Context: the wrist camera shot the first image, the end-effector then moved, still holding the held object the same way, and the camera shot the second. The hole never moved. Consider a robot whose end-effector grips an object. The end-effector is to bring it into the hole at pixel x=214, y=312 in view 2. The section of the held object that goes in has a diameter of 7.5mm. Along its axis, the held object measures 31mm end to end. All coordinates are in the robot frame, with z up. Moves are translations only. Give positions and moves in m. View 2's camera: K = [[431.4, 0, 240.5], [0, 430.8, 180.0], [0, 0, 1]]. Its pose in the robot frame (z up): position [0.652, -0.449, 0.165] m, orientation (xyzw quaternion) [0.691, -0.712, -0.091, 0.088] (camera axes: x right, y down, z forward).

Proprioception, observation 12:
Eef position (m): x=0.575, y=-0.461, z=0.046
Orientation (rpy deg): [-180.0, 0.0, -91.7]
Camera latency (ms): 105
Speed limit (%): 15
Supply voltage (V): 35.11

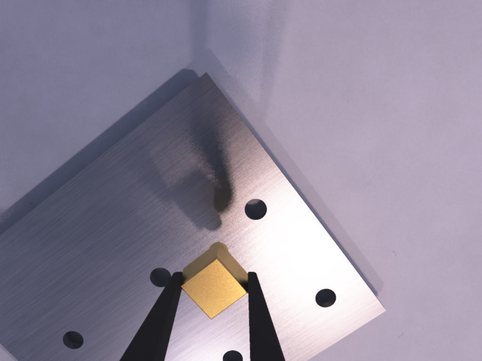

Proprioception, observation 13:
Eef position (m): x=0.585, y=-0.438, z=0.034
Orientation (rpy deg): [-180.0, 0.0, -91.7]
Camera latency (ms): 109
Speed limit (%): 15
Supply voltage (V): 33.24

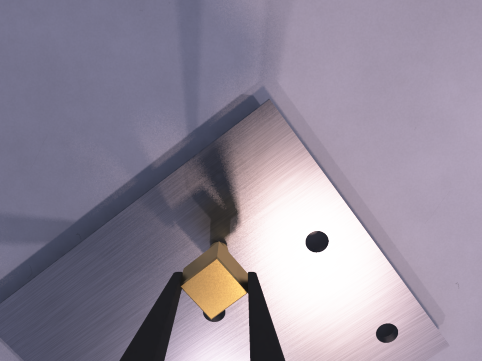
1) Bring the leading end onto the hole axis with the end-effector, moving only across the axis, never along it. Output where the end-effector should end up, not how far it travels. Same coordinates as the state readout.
x=0.557, y=-0.435, z=0.034
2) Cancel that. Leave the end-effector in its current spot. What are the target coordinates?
x=0.585, y=-0.438, z=0.034
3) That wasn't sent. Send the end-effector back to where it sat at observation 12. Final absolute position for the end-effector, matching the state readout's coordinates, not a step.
x=0.575, y=-0.461, z=0.046
